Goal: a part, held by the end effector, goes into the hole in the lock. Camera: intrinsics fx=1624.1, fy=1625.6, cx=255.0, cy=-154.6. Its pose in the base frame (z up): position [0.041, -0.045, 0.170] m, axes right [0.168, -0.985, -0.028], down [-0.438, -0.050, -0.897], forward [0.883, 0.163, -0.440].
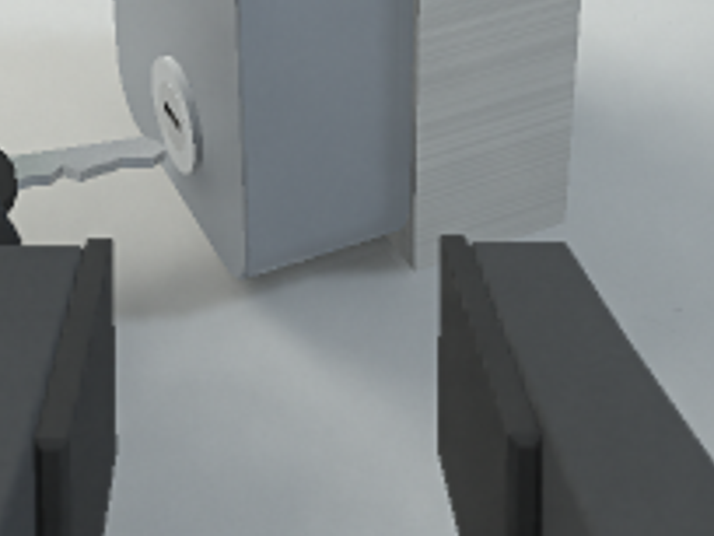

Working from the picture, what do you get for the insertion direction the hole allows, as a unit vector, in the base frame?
[0.55, -0.84, 0.00]

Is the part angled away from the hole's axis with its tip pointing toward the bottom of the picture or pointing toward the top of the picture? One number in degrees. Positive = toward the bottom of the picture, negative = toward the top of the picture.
7

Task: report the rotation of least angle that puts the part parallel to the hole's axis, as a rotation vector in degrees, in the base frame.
[-5, -3, 3]

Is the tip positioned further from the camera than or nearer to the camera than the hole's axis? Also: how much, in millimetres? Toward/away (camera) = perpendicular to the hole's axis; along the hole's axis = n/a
Unclear from this view: somewhere between 8 mm nearer and 3 mm further. I'd look again from closer, or from another side.

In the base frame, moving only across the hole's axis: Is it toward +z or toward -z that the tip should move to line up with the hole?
+z

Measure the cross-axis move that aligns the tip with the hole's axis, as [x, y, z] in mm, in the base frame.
[3.6, 2.3, 4.3]

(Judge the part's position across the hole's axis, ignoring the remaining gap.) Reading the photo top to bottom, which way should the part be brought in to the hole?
Toward the top

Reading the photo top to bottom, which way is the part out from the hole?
Toward the bottom

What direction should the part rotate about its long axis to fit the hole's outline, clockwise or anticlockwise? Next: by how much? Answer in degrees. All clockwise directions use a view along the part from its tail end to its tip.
Hard to tell from this view: probably between 16° clockwise and 22° anticlockwise. A closer look or another angle would help.
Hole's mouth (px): [172, 116]
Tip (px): [163, 151]
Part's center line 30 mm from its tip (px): [11, 174]
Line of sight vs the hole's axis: 75°
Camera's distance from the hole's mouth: 32.3 cm
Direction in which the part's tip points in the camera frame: [0.93, -0.08, 0.35]
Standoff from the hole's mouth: 4 mm
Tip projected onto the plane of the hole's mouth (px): [181, 146]
